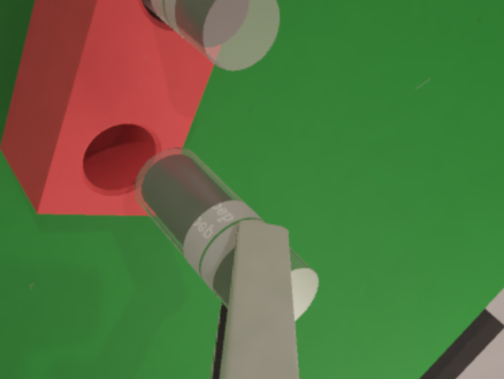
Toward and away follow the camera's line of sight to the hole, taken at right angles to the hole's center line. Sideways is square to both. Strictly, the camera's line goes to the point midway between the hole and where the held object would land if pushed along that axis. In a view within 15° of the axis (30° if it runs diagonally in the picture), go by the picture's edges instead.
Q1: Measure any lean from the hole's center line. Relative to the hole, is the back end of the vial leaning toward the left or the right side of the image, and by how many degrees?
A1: Toward the right side, 1.9 degrees
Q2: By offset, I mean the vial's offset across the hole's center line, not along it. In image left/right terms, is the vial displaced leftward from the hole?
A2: No
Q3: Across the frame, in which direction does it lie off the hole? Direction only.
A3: right
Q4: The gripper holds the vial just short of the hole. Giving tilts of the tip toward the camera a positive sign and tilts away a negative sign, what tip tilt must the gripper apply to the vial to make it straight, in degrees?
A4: -1.8°
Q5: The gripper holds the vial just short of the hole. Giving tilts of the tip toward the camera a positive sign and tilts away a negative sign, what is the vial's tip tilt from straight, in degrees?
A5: +1.8°
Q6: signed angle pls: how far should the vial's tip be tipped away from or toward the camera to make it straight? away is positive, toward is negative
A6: +1.8°
